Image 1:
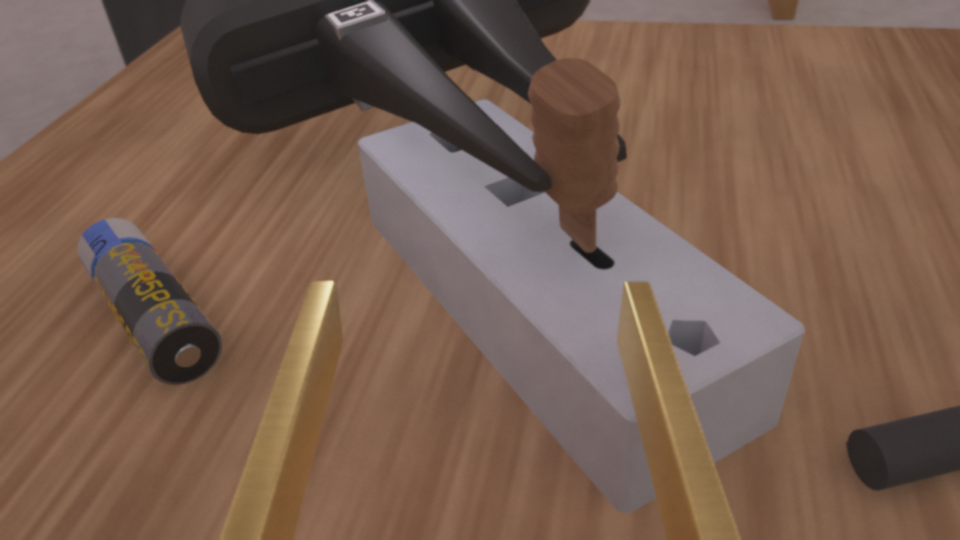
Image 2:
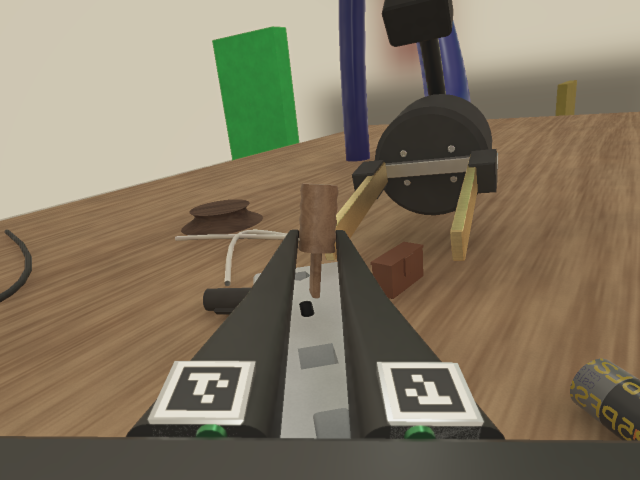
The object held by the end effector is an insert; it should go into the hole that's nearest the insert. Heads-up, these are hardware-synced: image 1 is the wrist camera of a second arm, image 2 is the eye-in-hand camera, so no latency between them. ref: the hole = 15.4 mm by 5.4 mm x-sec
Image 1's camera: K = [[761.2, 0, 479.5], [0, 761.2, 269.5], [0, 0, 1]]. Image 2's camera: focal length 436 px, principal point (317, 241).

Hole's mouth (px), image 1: (591, 253)
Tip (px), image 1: (577, 236)
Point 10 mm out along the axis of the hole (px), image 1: (593, 222)
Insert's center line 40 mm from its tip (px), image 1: (574, 119)
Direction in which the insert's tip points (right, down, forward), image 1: [0.12, 0.61, 0.78]
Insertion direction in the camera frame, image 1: [0.06, 0.78, 0.63]
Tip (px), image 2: (314, 294)
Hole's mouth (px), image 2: (306, 308)
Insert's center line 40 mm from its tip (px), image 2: (318, 205)
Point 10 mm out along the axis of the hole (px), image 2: (304, 288)
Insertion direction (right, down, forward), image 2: [0.10, 0.94, 0.33]
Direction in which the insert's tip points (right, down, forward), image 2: [-0.04, 0.99, 0.15]
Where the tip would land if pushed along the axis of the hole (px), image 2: (316, 307)
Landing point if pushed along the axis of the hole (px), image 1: (577, 257)

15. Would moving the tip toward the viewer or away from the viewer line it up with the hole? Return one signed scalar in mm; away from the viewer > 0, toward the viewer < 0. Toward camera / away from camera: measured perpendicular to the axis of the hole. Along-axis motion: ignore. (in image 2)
0.4

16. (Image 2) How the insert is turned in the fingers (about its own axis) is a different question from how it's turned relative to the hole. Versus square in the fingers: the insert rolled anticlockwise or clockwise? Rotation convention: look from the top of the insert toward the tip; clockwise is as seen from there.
Anticlockwise

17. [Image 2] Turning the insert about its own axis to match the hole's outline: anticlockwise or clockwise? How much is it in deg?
Clockwise, 2°

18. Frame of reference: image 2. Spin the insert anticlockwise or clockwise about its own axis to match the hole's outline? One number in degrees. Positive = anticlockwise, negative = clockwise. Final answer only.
-2

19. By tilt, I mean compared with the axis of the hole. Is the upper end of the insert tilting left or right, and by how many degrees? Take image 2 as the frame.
Right, 9 degrees

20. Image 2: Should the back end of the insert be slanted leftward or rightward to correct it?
It should be slanted leftward.

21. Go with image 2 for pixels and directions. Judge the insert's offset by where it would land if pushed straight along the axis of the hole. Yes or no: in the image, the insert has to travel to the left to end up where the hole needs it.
Yes

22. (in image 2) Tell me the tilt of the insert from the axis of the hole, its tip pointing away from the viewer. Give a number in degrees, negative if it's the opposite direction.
-10

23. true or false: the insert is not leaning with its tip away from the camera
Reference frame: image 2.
true

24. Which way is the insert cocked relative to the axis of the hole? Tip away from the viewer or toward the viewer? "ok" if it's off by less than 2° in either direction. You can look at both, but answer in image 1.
Away

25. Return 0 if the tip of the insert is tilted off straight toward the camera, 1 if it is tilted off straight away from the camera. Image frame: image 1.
1
